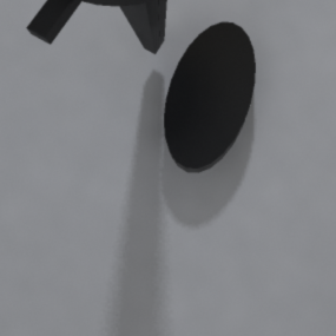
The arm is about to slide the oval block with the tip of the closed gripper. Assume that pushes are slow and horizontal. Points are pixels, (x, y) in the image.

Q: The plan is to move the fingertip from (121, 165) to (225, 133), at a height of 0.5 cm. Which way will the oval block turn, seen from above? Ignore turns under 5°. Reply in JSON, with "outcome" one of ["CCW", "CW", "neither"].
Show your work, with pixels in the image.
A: In the image, it goes mostly right.
The center of mass is at (210, 95).
The push's line passes below the center of mass.
Pushing right, below the center of mass, turns it counterclockwise.
Answer: {"outcome": "CCW"}
